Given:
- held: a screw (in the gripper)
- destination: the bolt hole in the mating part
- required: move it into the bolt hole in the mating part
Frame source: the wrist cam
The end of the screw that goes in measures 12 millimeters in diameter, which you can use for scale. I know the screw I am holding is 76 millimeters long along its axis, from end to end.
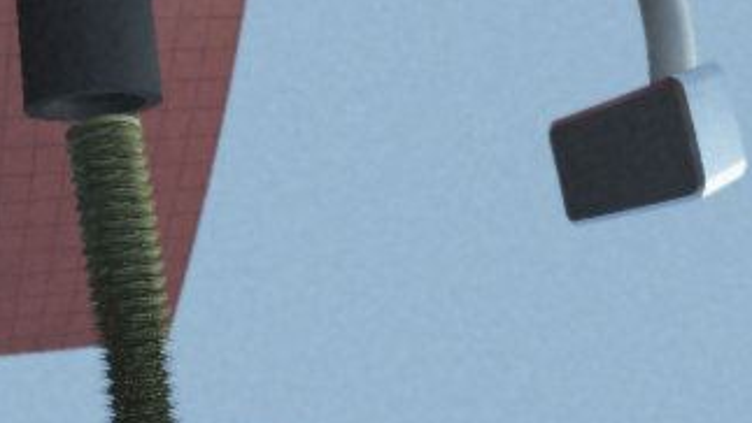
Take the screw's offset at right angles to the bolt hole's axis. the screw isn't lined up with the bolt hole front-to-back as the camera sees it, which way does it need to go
back, away from the camera
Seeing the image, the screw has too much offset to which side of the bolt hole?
The right
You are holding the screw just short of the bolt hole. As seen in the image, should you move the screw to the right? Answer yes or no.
No
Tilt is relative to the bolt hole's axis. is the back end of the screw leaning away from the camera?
no
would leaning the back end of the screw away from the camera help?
yes
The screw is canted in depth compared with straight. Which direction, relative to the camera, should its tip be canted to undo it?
Toward the camera
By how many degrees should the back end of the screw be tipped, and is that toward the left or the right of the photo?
5°, toward the left.
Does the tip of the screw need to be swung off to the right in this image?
Yes.
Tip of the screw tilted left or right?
Left
